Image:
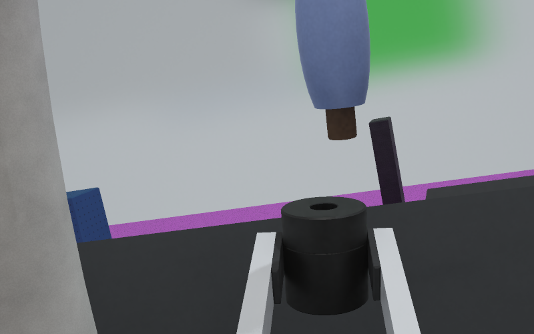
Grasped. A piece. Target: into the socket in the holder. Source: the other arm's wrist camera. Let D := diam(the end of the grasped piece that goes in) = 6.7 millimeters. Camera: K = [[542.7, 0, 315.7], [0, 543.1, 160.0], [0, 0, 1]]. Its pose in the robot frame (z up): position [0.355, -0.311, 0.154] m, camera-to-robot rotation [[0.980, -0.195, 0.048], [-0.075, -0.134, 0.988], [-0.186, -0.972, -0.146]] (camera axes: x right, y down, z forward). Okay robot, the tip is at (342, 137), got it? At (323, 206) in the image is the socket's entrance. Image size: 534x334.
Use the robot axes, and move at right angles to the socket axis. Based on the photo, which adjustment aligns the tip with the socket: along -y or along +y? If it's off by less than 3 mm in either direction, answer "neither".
+y

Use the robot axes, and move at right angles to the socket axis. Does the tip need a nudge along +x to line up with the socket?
no

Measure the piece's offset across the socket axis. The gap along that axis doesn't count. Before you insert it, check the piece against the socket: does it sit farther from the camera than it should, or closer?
Closer

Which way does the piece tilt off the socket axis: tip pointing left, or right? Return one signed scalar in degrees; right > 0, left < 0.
+3

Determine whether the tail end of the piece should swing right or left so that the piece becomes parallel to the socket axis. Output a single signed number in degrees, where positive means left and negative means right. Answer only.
-3

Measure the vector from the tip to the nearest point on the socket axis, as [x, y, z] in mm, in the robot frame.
[-4.3, 8.2, 0.9]

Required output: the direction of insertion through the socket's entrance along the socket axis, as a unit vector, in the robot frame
[-0.14, 0.03, -0.99]

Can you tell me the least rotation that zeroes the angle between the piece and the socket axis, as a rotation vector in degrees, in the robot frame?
[-3, 4, 1]
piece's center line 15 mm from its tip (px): (336, 71)
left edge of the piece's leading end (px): (328, 138)
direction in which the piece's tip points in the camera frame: [0.10, 0.97, 0.22]
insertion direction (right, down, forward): [0.04, 0.98, 0.17]
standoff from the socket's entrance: 18 mm
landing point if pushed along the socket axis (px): (345, 213)
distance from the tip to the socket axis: 9 mm
